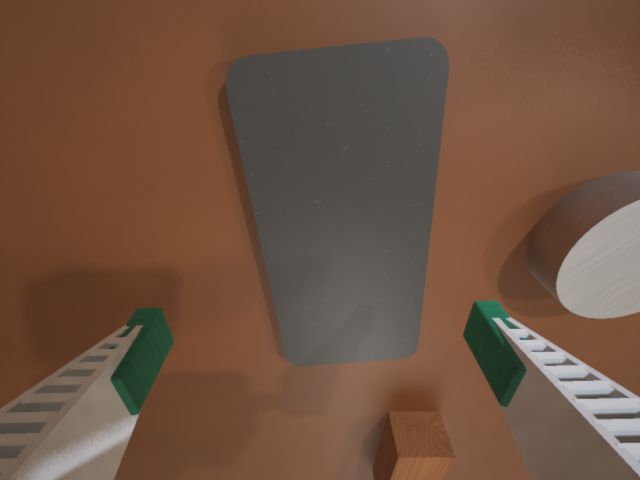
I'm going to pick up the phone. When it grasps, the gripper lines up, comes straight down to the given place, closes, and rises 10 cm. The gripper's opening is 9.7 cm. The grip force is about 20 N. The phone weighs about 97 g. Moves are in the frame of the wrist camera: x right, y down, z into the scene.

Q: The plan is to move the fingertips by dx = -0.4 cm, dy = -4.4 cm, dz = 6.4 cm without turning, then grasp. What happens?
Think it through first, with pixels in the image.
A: Open fingertips: [221, 208] and [403, 205]
Their height above the table: -2.0 cm
Way in: a finger hits the phone at [422, 217].
Answer: A finger hits the phone on the way in.

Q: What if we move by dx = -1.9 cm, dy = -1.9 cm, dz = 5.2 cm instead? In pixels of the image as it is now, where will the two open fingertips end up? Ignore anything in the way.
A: [182, 256] and [377, 252]

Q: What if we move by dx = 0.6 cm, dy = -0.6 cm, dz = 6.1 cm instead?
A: [238, 280] and [423, 277]

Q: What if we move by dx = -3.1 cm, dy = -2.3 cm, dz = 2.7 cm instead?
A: [127, 250] and [361, 246]

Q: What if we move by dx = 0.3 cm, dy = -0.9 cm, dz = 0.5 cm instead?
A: [185, 293] and [469, 288]
